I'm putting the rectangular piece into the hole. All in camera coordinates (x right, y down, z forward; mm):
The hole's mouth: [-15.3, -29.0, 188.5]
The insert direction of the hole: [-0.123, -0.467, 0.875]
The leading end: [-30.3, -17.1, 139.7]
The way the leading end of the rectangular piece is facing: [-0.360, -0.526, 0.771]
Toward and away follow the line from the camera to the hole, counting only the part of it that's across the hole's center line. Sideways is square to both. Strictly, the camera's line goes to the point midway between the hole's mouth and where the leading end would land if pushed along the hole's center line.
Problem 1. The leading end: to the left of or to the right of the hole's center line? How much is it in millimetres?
Left, 21.5 mm

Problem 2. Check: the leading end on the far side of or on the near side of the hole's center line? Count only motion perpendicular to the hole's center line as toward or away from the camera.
Near side

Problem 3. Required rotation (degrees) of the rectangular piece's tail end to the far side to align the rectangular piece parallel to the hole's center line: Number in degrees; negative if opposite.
-5.1

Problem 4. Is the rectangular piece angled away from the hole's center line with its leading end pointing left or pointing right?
Left
